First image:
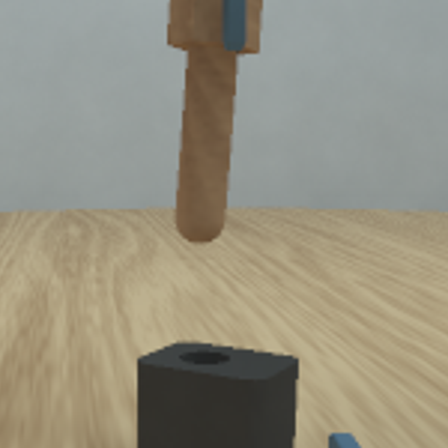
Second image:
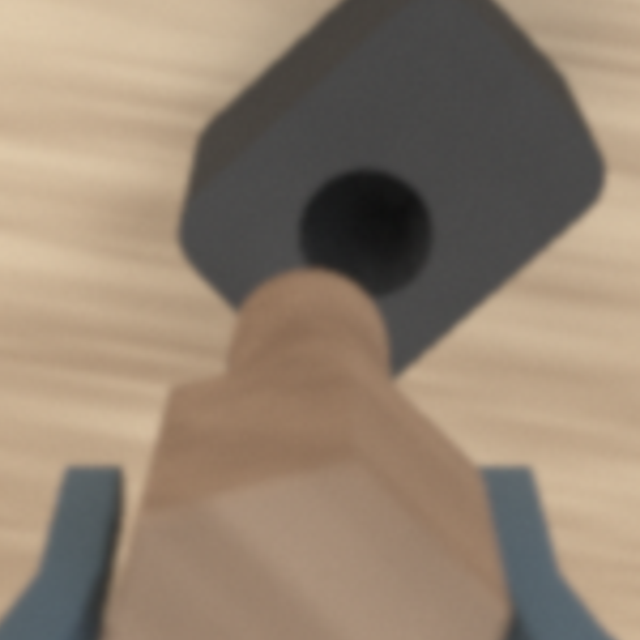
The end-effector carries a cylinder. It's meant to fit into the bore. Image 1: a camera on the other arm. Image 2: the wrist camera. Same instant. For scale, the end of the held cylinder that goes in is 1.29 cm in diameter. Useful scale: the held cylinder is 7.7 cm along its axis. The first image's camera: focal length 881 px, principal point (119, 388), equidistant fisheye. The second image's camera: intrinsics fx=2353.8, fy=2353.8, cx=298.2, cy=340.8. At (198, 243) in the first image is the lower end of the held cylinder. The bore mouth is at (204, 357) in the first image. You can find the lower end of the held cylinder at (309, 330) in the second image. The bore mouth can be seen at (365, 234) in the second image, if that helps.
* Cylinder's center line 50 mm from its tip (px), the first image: (212, 49)
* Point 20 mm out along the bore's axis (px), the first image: (205, 281)
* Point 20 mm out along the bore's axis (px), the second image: (370, 296)
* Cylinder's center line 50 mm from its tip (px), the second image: (301, 511)
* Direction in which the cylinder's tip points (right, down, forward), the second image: [0.01, -0.24, 0.97]
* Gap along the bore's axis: 29 mm
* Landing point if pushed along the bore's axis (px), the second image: (310, 237)
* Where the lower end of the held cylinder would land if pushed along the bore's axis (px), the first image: (197, 352)
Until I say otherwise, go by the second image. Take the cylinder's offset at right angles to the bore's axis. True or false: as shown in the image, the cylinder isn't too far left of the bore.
False
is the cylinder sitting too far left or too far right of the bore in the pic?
too far left
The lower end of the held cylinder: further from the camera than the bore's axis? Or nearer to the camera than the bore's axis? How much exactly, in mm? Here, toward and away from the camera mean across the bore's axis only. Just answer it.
0 mm
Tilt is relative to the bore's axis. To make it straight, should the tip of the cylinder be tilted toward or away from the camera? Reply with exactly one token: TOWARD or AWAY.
TOWARD
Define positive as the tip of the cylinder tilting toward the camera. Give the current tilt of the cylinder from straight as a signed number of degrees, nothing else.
-5
